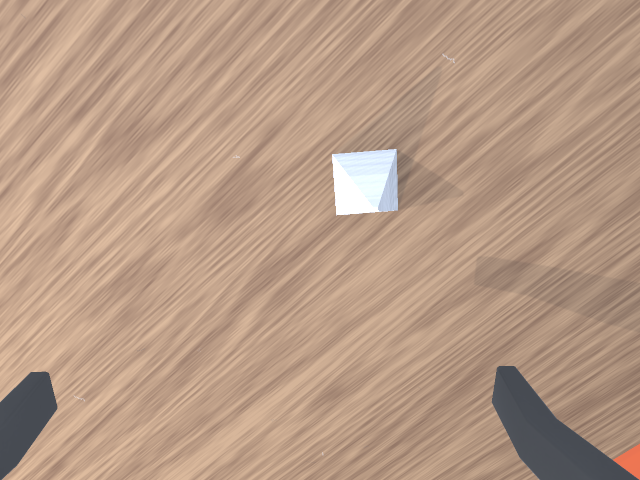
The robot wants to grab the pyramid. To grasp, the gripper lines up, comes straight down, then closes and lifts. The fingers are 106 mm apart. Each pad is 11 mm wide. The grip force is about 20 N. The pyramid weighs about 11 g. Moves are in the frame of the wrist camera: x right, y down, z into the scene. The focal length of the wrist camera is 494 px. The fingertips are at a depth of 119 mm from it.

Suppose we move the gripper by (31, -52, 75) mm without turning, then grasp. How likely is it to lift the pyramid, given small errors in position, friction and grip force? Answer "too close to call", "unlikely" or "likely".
too close to call

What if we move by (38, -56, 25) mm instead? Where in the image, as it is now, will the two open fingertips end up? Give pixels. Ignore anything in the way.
(231, 171) and (595, 168)

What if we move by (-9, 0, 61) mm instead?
(120, 339) and (411, 336)

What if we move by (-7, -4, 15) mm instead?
(59, 359) and (450, 354)

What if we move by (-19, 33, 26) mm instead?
(36, 478) and (399, 473)

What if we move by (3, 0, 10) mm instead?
(84, 379) and (491, 374)

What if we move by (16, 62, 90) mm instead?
(205, 473) and (456, 469)
